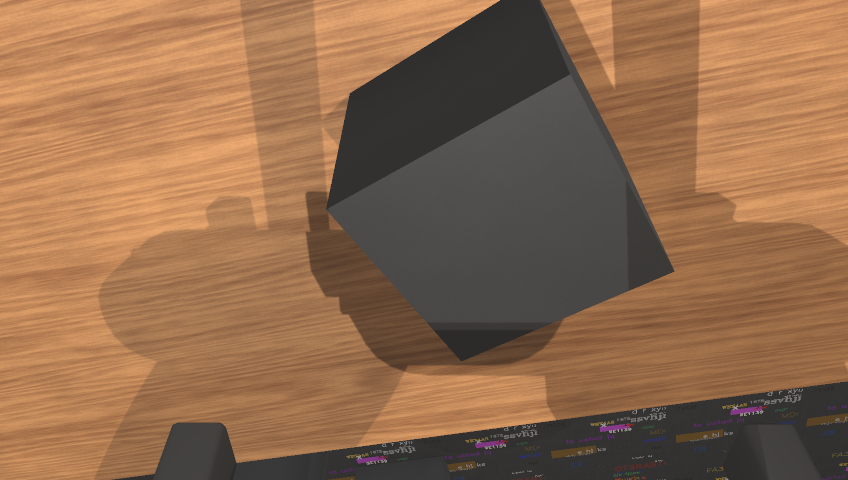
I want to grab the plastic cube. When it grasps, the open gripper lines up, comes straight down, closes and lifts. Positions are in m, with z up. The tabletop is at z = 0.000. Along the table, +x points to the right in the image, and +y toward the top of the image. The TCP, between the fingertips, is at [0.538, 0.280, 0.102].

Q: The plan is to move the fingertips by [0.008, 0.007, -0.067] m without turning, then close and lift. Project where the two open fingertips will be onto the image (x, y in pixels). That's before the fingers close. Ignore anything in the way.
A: [318, 208] and [676, 209]

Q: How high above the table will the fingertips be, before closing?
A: 0.036 m

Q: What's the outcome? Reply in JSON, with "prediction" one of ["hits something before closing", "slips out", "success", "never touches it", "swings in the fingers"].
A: {"prediction": "success"}
